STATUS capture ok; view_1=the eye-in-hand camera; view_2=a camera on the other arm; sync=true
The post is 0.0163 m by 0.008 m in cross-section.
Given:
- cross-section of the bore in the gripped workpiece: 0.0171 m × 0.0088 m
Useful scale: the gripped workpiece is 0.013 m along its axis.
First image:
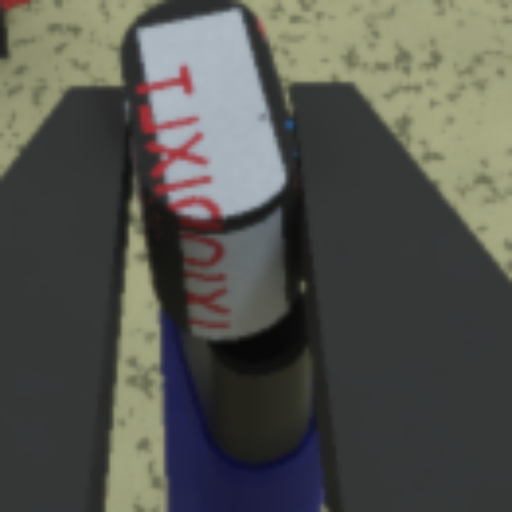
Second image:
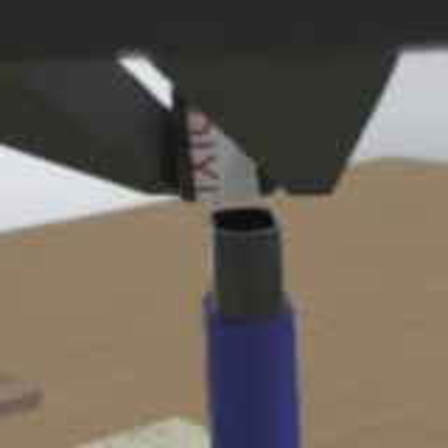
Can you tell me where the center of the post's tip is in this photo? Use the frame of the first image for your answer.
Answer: (238, 271)
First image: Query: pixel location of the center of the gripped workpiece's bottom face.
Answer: (215, 216)
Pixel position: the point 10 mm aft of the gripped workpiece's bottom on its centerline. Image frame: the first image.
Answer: (207, 123)
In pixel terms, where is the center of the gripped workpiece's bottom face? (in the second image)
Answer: (231, 187)
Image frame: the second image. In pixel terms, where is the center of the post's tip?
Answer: (243, 219)
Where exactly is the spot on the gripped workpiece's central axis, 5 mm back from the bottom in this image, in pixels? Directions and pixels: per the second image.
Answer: (227, 145)
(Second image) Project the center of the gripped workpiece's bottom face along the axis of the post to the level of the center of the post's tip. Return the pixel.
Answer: (233, 215)
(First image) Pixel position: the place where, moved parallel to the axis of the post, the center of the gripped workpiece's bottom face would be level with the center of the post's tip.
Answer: (216, 247)
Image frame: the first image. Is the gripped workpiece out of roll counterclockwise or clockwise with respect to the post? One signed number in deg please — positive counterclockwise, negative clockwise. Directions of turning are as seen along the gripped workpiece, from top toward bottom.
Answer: -7
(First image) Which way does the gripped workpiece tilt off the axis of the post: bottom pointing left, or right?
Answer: Right
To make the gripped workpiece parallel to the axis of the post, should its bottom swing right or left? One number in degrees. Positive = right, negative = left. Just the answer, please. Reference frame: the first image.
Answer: -3
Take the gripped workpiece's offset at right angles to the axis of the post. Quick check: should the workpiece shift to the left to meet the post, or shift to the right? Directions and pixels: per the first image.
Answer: It should shift to the right.
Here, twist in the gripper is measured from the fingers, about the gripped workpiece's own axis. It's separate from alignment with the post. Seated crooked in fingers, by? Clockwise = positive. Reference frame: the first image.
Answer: -11°
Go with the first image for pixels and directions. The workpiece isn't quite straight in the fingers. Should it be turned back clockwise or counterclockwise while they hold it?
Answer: It should be turned back clockwise, 11 degrees.
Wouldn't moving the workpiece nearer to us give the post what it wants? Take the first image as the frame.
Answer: Yes
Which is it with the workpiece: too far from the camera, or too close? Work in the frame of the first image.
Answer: Too far from the camera, 2.1 mm.
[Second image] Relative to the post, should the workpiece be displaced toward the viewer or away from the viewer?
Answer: Toward the viewer
